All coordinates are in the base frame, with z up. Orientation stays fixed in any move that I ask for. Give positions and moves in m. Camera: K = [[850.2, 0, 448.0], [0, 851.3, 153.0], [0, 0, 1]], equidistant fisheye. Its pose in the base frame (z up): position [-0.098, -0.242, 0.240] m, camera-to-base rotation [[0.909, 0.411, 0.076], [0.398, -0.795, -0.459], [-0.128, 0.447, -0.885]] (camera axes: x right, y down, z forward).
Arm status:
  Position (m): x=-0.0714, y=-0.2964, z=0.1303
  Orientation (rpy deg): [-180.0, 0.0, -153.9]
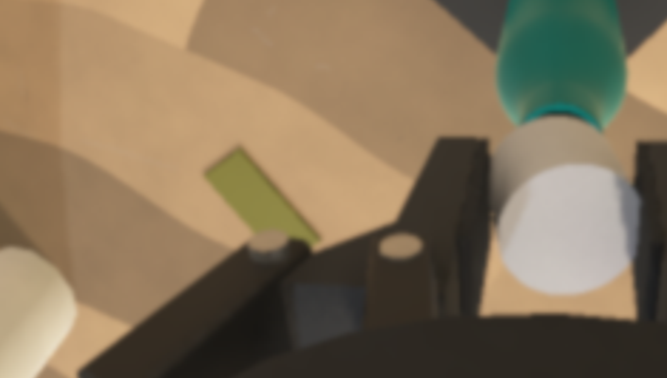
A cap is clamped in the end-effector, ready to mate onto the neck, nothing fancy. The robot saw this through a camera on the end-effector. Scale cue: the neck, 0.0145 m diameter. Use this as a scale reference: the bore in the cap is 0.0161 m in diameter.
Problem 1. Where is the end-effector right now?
x=-0.0714, y=-0.2964, z=0.1303
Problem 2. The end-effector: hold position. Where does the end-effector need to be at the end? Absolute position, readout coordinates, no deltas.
x=-0.0714, y=-0.2964, z=0.1303
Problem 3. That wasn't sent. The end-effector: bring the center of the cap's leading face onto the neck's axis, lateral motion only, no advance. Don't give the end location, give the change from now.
x=0.0012, y=-0.0001, z=0.0000
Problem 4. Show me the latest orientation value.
[-180.0, 0.0, -153.9]
